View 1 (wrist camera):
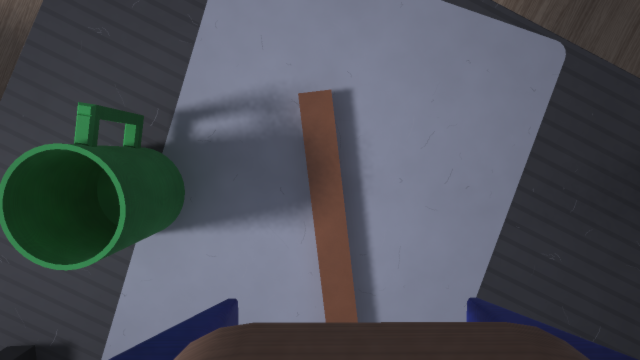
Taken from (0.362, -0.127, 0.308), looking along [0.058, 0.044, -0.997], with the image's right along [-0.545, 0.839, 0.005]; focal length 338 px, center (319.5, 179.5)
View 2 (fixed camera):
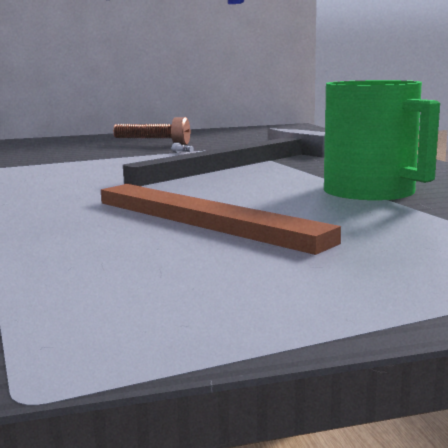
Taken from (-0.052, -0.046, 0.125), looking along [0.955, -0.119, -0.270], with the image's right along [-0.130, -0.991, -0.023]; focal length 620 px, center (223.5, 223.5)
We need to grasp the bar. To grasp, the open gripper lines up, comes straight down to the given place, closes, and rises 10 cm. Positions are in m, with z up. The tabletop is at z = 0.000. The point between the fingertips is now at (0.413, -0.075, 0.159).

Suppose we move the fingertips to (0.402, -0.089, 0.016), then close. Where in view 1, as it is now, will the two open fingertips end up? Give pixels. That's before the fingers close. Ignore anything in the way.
(269, 218) and (388, 217)

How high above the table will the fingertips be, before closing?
0.016 m

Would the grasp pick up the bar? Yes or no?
No
